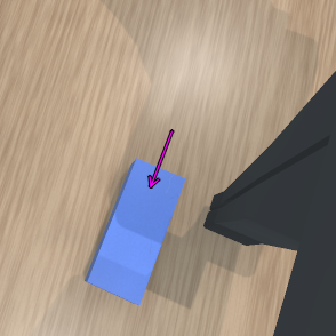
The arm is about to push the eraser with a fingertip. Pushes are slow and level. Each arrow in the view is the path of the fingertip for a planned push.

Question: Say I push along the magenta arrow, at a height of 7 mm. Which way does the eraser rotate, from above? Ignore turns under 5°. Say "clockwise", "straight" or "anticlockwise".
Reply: straight
